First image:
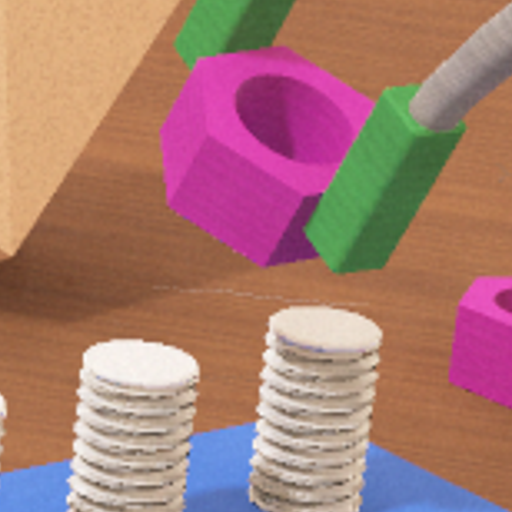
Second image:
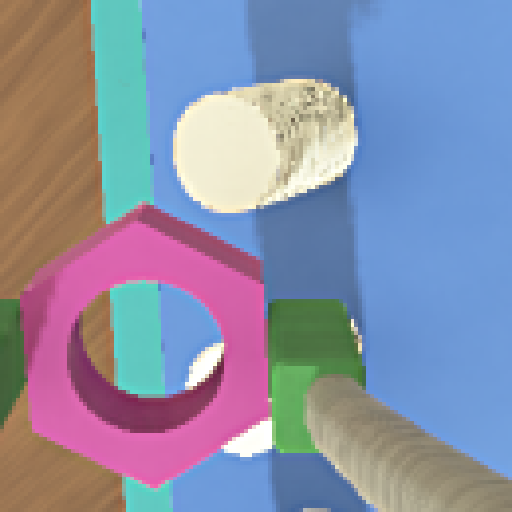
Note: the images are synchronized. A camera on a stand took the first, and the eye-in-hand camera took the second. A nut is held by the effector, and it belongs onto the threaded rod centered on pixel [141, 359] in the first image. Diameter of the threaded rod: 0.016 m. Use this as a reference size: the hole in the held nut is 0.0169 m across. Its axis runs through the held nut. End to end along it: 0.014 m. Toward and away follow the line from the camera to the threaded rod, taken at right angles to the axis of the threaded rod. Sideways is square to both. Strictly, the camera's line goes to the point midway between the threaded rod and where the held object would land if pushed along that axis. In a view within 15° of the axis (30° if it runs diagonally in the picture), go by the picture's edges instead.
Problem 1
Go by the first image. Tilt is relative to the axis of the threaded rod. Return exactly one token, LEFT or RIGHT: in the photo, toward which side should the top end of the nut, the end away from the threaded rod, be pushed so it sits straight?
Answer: LEFT

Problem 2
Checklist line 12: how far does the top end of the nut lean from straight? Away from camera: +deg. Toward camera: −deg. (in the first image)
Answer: -21°

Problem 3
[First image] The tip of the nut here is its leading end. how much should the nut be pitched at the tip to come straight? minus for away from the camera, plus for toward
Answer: +21°

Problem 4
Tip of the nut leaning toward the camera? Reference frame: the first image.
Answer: No

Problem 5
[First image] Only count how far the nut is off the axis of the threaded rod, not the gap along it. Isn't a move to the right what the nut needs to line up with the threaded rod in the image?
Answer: No

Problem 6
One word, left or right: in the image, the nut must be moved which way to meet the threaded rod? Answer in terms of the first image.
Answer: left

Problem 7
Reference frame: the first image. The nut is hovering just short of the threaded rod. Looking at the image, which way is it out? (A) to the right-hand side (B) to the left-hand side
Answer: A

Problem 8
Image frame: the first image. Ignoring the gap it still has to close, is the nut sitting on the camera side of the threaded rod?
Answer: No

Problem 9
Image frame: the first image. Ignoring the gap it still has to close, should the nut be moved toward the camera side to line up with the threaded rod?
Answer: Yes

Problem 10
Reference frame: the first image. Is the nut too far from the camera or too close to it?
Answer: Too far from the camera, by 9.4 mm.
